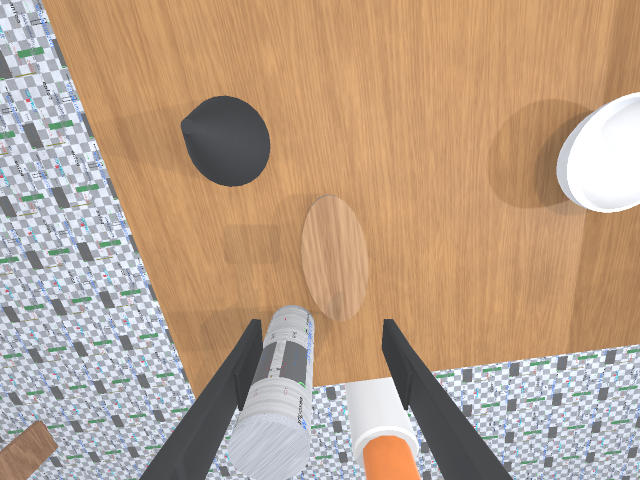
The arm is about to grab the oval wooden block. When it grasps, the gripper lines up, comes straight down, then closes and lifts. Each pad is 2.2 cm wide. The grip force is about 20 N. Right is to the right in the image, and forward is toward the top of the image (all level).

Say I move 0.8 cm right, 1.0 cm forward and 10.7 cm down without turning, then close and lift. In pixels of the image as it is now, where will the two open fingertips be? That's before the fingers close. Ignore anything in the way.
(293, 261) and (363, 261)

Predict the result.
A finger hits the oval wooden block on the way in.

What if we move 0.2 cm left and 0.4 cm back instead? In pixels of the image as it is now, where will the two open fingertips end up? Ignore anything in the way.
(259, 339) and (378, 338)

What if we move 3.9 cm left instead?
(201, 334) and (321, 333)
